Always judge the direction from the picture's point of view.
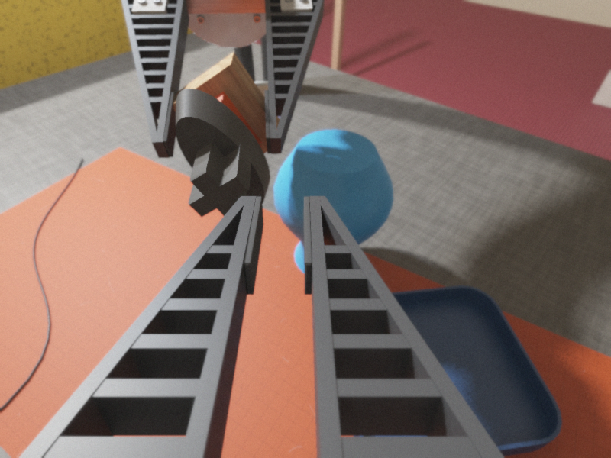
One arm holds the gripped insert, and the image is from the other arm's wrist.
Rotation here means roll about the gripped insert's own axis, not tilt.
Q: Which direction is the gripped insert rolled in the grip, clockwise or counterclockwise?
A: Counterclockwise

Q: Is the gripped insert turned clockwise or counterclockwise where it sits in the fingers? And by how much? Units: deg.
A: Counterclockwise, 31.1 deg
